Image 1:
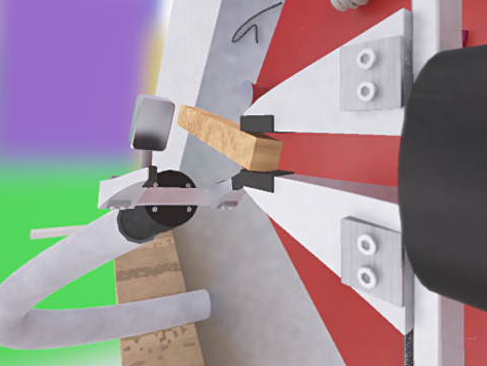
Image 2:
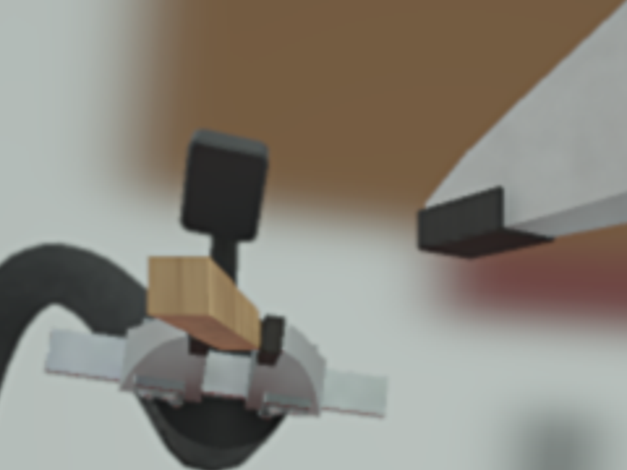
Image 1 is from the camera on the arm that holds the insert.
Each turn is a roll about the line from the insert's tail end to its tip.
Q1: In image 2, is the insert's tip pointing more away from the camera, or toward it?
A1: toward
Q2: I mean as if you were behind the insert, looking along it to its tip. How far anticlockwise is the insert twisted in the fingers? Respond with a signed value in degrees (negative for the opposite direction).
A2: -8.8
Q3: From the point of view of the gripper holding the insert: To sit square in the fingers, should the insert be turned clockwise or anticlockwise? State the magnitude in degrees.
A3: 8.8 degrees anticlockwise
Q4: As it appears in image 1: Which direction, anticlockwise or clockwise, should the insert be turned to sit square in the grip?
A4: anticlockwise
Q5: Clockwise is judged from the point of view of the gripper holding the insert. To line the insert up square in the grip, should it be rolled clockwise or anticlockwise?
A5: anticlockwise
